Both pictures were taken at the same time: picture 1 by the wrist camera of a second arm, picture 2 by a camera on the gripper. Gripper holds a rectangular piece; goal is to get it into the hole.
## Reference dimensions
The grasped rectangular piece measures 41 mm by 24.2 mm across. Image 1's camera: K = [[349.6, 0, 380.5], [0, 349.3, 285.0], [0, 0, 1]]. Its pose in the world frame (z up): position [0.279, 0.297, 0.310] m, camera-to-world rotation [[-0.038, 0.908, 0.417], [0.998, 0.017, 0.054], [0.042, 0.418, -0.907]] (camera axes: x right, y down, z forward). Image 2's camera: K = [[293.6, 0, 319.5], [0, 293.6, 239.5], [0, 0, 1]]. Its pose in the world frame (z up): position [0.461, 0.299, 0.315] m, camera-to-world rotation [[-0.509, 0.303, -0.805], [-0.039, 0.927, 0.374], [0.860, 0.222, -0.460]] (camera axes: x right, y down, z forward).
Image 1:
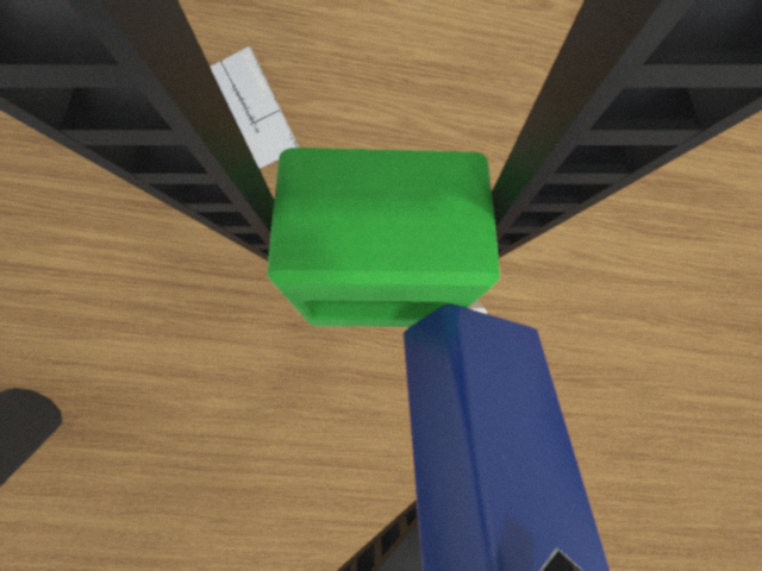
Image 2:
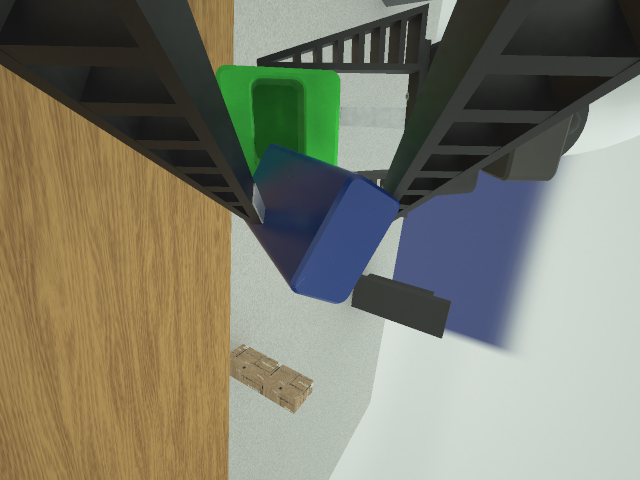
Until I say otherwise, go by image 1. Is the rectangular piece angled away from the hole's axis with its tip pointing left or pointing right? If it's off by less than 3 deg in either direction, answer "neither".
Left

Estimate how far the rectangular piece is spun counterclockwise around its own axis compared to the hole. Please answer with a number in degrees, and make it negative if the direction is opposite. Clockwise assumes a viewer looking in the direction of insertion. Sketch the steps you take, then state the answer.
Across its tip, its midline runs from (448, 341) to (496, 316)
Matched to the hole, that would run from (462, 342) to (479, 314)
So it's rolled about 30° clockwise
So: -30

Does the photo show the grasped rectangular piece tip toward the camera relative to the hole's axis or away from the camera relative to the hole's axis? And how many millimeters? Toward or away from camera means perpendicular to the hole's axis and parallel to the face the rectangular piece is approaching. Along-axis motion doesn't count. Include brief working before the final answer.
Tip at (470, 329), hole at (376, 311)
Gap along the axis ≈ 4.5 mm
Pushed straight in, it lands at (469, 316)
Its miss has a component of 6.4 px away from the camera
Scale that way ≈ 0.64 px/mm
Offset = 6.4 / 0.64 = 10.0 mm
So: 10.0 mm away

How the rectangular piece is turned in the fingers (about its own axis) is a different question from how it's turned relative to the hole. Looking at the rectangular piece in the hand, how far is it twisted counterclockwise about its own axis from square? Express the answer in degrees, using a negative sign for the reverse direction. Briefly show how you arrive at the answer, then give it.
Across its tip, its midline runs from (448, 341) to (496, 316)
Square in the fingers, that would run from (463, 342) to (479, 314)
So it's rolled about 31° clockwise
So: -31

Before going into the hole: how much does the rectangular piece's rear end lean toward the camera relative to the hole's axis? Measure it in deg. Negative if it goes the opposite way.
15

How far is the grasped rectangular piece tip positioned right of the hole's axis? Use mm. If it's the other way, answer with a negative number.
29.3

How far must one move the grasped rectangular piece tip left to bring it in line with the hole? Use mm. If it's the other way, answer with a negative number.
29.3
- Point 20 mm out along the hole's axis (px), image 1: (376, 378)
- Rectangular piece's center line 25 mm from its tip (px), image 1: (485, 409)
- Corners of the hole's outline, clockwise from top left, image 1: (298, 301), (455, 302), (437, 320), (313, 319)
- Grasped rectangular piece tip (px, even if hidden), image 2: (271, 186)
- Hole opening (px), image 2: (279, 125)
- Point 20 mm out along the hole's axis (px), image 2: (281, 126)
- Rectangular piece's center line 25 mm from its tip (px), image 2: (287, 199)
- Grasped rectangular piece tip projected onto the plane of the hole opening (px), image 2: (271, 185)
